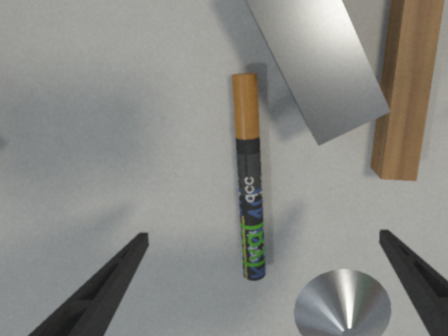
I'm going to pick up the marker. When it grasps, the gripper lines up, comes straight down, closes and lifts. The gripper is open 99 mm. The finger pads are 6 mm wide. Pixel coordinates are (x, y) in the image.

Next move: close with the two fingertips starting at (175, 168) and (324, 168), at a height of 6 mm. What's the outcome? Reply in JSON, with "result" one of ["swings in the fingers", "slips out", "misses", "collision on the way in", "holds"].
{"result": "holds"}
